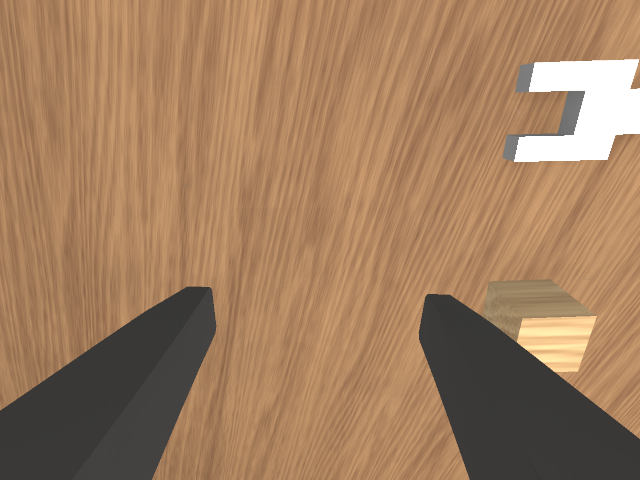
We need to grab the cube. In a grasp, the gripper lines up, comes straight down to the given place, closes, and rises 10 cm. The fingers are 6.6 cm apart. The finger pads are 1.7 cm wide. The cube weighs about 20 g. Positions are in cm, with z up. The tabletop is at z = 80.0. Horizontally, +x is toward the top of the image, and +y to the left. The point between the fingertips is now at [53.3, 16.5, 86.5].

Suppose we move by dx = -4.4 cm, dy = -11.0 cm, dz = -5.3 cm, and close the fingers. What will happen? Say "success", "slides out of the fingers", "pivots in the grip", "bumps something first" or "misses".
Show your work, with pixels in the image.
Open fingertips: [468, 320] and [595, 324]
Their height above the table: 1.2 cm
Way in: clear.
The fingers overlap it by 2.0 cm from their tips.
Width at the pads: 3.2 cm
Once gripped, the pads press on it head-on.
Weight: about 20 g
Center of mass: [530, 323], 0.2 cm horizontally from the middle of where it's gripped
The pads can hold that.
Answer: success

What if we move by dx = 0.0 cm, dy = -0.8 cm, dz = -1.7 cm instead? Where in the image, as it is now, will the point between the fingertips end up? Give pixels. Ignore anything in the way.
[339, 283]

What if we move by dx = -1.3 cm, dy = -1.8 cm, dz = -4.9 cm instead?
[358, 273]

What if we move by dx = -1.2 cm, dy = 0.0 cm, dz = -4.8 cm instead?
[320, 270]

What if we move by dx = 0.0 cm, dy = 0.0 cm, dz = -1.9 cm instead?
[318, 281]
